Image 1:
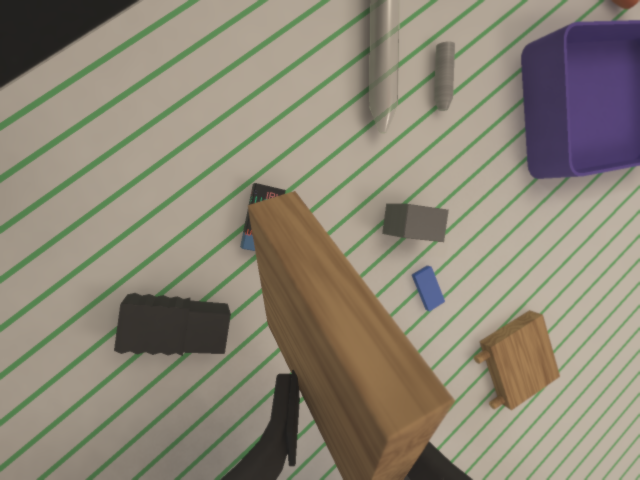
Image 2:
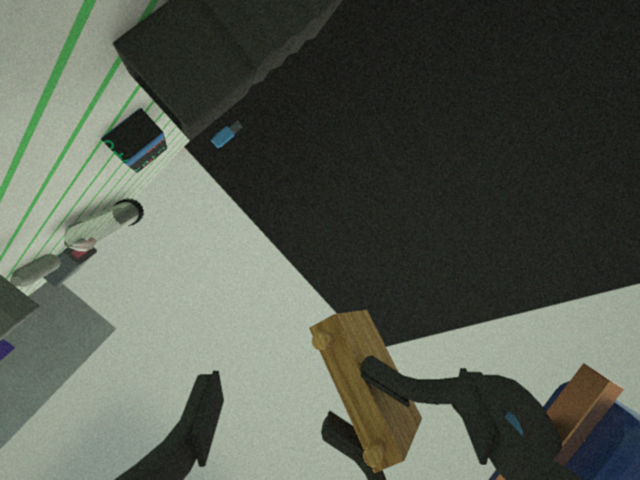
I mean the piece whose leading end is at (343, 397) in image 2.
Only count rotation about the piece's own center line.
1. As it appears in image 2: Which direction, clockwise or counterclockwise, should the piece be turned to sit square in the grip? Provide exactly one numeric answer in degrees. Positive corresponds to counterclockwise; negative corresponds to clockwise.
27
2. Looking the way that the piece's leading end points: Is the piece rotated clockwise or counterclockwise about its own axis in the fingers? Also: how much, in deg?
Counterclockwise, 27 degrees
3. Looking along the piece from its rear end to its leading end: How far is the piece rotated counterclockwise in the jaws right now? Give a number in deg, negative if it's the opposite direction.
27
